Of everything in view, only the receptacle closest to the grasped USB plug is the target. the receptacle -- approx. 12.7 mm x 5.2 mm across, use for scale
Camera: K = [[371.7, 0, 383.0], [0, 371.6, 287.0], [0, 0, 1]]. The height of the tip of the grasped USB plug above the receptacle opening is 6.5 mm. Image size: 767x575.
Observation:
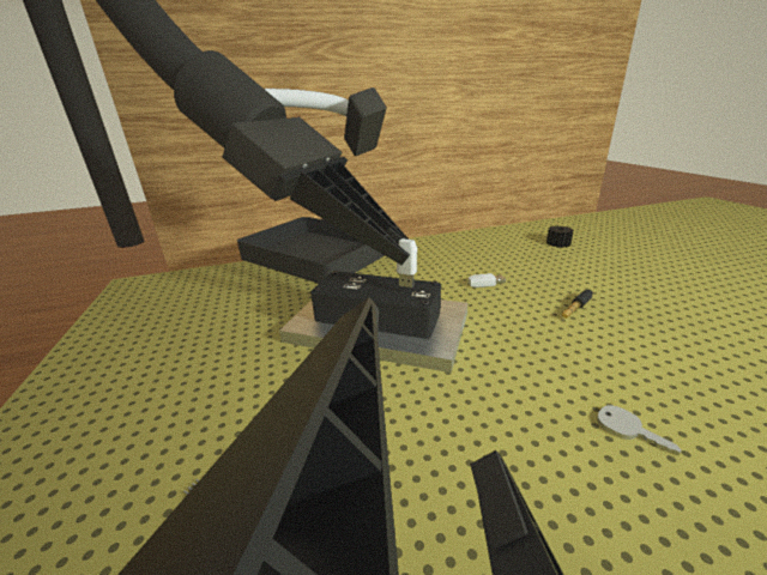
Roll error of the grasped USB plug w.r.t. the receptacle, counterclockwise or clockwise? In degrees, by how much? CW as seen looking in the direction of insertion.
Hard to tell from this view: somewhere between 34° clockwise and 6° counterclockwise. I'd look again from closer, or from another side.
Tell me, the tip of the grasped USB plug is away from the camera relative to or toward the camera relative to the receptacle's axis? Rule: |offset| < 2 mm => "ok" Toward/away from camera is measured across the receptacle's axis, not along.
Away
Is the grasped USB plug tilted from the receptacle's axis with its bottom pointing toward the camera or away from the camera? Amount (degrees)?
Toward, 4°
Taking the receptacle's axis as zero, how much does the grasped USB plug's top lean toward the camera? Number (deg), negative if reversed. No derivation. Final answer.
-4
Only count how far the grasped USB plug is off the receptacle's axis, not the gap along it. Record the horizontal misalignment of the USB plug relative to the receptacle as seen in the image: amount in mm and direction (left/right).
12 mm left
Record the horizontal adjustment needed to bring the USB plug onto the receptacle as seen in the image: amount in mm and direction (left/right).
12 mm right
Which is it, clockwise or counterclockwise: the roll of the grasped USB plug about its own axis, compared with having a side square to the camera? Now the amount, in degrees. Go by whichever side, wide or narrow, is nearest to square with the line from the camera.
Unclear from this view: probably between 52° clockwise and 13° clockwise. I'd look again from closer, or from another side.
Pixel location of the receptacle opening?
(420, 294)
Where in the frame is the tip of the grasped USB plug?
(406, 285)
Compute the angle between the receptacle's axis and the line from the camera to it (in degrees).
62°
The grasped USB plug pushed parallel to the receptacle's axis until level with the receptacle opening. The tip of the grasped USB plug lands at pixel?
(406, 292)
